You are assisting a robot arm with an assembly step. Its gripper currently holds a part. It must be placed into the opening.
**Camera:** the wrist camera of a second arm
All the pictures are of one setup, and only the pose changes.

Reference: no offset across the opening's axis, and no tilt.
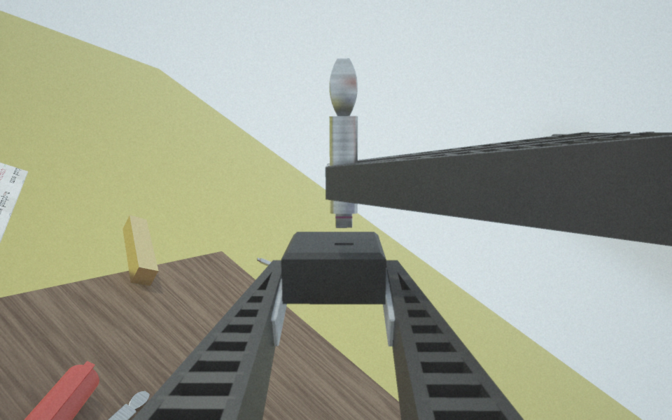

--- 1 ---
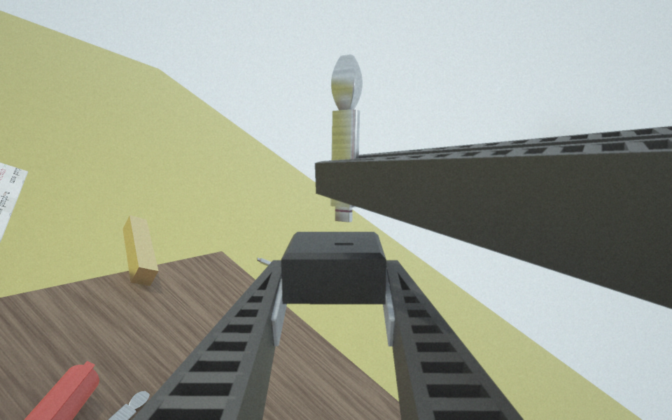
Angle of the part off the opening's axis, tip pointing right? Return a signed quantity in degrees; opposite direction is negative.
-2
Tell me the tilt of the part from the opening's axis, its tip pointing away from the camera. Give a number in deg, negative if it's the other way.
-5
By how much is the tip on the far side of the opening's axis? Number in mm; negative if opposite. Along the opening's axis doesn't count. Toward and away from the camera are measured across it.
0
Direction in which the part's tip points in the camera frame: [-0.02, 1.00, 0.08]

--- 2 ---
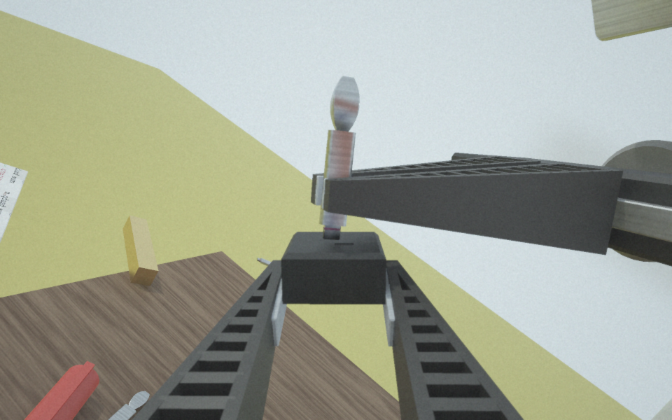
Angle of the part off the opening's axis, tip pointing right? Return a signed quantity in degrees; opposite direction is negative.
-6
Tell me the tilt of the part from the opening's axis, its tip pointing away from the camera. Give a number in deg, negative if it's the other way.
-4
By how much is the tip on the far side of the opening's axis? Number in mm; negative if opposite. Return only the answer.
2
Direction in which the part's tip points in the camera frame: [-0.10, 0.99, 0.11]

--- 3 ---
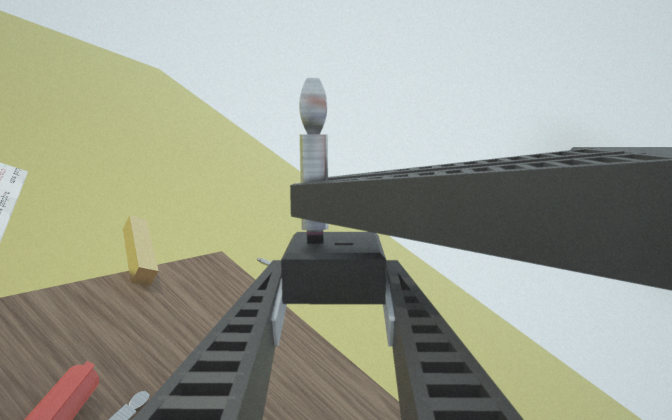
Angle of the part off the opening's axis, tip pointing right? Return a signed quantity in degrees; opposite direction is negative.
0
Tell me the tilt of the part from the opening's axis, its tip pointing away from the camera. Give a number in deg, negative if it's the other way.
0
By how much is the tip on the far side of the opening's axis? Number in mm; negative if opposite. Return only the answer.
1
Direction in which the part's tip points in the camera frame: [0.01, 0.98, 0.18]

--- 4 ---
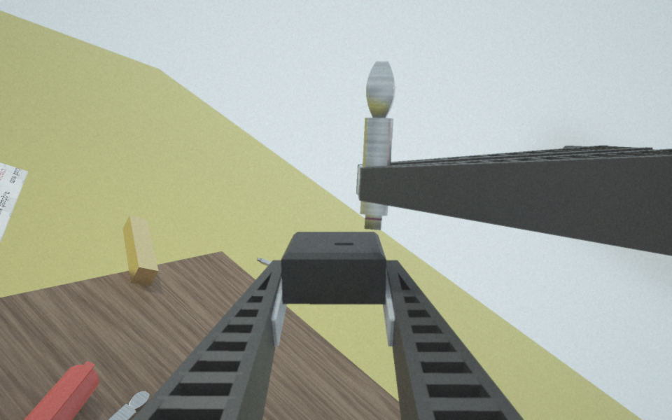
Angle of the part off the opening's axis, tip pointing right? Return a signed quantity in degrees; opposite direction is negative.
-3
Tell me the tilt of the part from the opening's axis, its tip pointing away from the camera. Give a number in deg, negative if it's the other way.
-2
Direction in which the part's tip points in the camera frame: [-0.04, 0.99, 0.14]

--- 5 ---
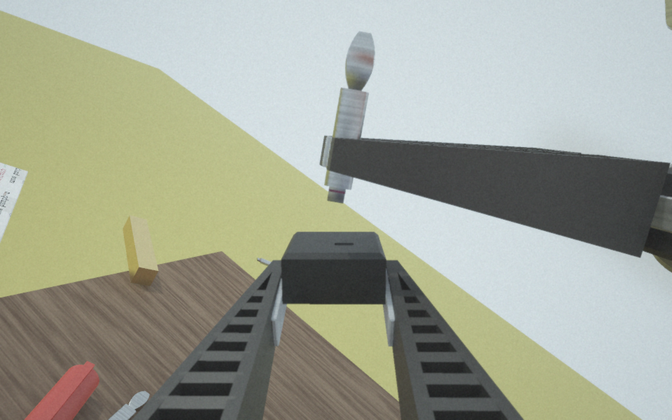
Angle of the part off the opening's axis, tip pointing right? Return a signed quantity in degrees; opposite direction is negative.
-10
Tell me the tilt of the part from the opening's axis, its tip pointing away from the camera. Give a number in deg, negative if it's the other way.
0
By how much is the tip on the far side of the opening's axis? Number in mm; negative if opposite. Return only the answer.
1
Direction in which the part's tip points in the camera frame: [-0.17, 0.97, 0.18]

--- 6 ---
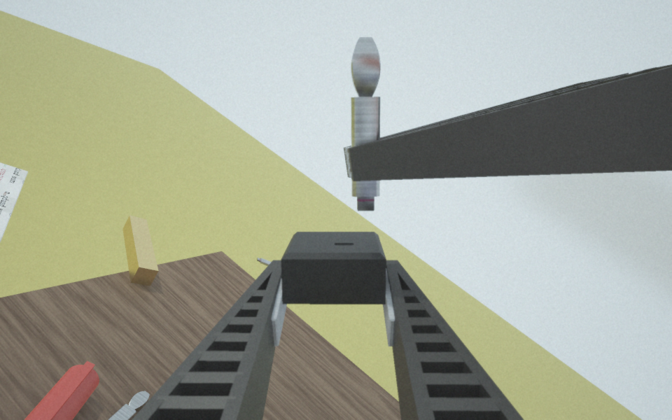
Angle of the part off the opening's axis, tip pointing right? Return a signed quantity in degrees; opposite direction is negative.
1
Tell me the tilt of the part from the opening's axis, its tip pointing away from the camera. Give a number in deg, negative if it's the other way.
2
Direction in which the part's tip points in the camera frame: [0.02, 0.98, 0.21]

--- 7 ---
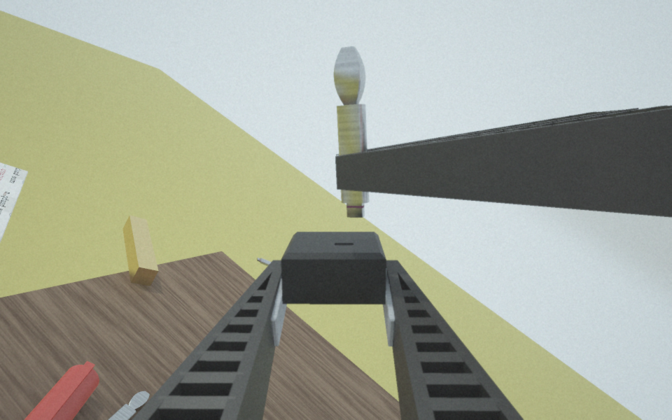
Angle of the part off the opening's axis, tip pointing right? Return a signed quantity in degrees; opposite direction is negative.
3
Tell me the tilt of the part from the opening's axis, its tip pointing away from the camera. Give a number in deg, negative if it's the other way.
0
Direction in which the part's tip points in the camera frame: [0.05, 0.98, 0.17]
